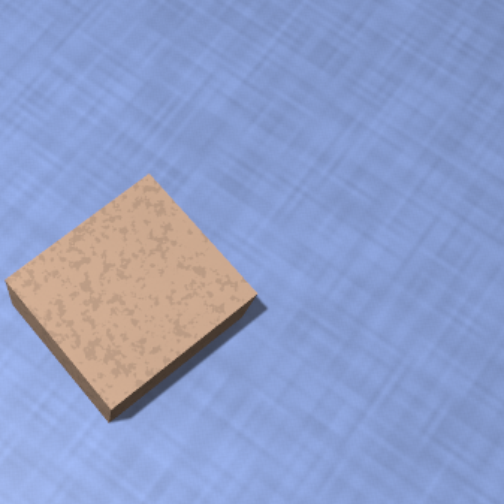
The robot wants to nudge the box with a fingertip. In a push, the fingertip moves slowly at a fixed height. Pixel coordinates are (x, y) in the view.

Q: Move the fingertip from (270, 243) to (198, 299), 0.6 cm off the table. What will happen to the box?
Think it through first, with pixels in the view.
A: In the view, it goes mostly left.
The center of mass is at (128, 299). Projected to the push's height, it's at (127, 305).
The push's line passes below the center of mass.
Pushing left, below the center of mass, turns it clockwise.
Answer: It slides, and turns clockwise by about 10° (seen from above).
